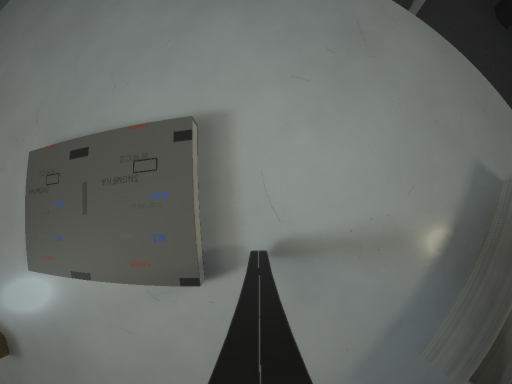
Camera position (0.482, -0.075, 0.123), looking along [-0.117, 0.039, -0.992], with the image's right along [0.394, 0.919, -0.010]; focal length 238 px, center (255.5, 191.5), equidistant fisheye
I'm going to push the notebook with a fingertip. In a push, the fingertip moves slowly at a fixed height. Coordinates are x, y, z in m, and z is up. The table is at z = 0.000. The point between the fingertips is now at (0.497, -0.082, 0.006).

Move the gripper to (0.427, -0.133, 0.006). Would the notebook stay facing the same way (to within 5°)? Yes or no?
No

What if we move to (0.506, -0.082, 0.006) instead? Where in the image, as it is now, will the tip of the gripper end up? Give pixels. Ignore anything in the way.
(265, 271)

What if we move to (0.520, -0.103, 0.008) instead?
(237, 311)

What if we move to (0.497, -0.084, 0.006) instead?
(254, 257)

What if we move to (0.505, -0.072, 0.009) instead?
(284, 263)
